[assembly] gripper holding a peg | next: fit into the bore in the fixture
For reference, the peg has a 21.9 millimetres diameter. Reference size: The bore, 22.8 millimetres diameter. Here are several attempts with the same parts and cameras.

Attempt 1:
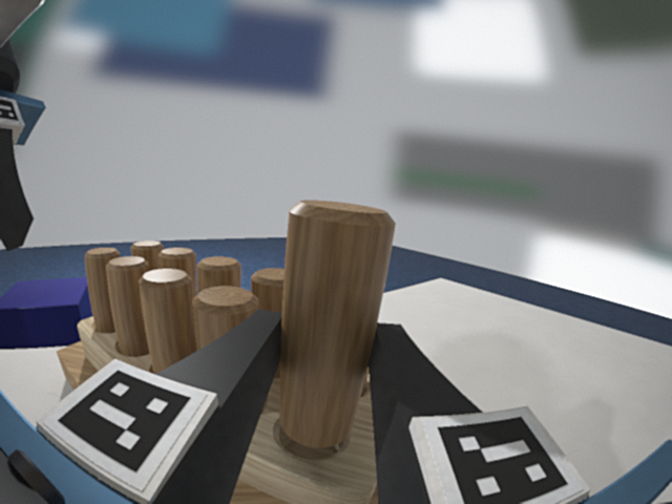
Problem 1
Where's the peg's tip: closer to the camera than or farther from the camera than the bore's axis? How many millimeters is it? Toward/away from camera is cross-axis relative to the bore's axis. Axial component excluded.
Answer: 6.0 mm closer

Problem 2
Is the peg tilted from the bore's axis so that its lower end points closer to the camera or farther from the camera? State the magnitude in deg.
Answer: 4 degrees farther

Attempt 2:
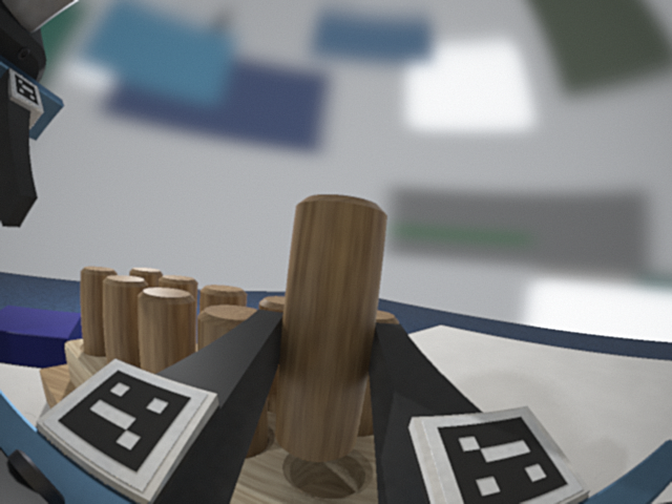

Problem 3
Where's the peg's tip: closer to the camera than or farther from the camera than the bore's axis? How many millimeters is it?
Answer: 1.2 mm closer

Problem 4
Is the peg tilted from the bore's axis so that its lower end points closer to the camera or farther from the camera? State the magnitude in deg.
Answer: 1 degree closer

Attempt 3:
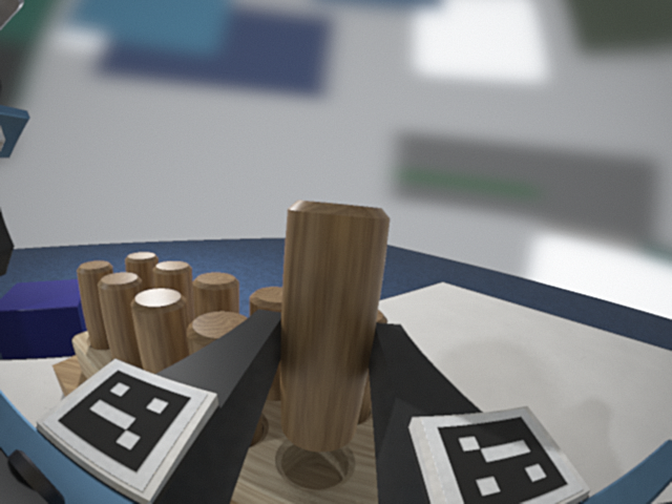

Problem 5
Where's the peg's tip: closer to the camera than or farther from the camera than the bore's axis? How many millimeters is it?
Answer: 0.0 mm

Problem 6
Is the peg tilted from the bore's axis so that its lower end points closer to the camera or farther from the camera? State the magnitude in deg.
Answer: 0 degrees

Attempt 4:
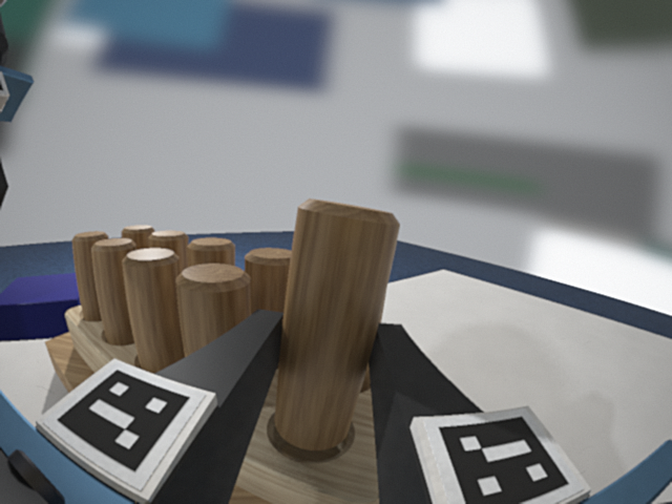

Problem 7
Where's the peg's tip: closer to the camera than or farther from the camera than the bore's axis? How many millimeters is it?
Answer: 0.3 mm closer

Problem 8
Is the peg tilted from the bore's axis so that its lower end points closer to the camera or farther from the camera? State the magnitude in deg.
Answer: 0 degrees
